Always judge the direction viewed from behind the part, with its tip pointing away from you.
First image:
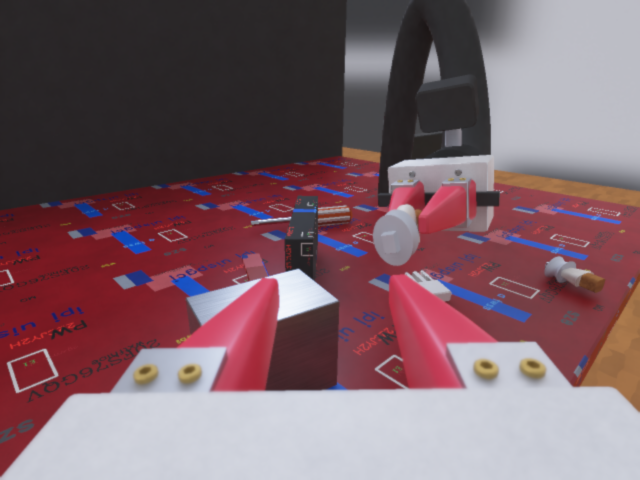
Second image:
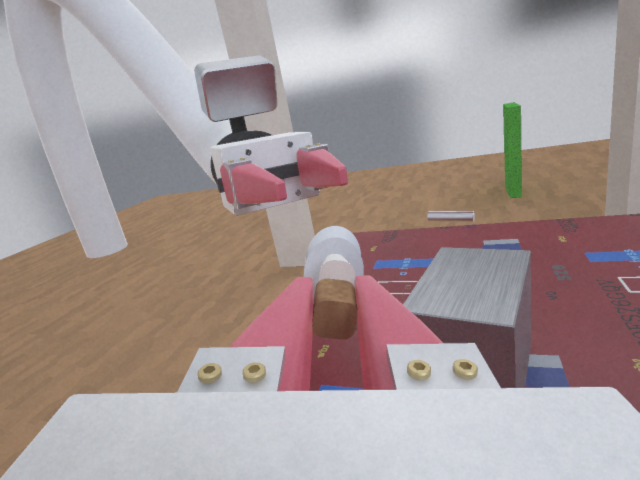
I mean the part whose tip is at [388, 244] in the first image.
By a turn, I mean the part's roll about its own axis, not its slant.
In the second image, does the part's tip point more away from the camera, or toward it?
Away
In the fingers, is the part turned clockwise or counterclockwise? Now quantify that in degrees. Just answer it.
Clockwise, 8 degrees
